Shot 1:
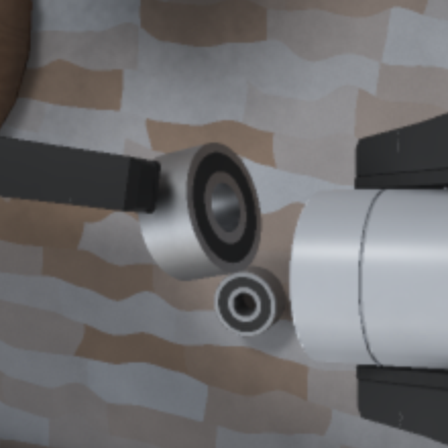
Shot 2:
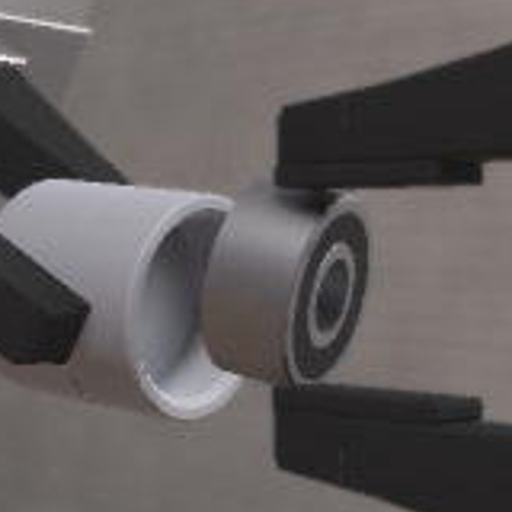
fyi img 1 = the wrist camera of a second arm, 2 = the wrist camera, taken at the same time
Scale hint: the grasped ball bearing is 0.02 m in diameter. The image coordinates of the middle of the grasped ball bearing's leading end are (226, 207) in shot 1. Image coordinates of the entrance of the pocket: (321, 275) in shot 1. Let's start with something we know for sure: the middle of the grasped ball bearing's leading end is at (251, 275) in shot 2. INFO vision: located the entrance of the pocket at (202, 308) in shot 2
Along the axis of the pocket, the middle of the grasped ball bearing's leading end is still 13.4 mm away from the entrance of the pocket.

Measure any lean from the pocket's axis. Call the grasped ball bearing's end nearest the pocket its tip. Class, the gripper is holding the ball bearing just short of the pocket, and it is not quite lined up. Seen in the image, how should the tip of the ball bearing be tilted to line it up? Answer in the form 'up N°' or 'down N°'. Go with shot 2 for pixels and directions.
down 6°
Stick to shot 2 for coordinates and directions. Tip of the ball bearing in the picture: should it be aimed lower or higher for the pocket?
lower
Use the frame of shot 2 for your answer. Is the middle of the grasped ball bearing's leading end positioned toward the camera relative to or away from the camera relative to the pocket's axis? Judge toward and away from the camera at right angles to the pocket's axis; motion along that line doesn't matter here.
Toward
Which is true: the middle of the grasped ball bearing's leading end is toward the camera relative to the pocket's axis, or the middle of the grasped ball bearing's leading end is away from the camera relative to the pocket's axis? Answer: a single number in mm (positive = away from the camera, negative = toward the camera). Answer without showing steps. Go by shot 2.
-10.5
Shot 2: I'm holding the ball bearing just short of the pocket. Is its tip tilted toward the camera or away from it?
Toward the camera.
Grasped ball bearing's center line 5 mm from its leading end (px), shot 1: (199, 213)
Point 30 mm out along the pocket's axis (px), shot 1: (147, 270)
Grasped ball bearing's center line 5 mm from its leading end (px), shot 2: (295, 286)
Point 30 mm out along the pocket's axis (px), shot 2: (441, 347)
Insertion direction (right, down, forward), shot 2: [-0.78, -0.08, 0.62]
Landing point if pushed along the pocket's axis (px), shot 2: (149, 260)
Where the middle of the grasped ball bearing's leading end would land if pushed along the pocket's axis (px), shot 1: (309, 207)
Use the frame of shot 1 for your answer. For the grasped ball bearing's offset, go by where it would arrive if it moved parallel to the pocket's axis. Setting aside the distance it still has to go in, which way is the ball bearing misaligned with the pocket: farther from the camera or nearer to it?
Nearer
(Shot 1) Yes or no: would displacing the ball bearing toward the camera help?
No
